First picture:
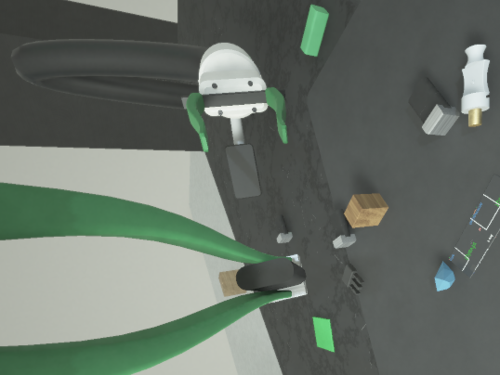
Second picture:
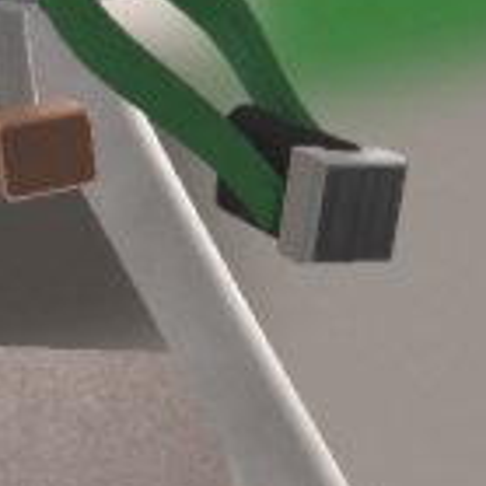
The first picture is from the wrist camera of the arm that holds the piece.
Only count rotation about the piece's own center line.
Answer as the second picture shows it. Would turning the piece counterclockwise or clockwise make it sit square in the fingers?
Counterclockwise

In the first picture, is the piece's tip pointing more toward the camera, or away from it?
Away

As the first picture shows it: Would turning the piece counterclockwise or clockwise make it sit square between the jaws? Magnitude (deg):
Clockwise, 13°
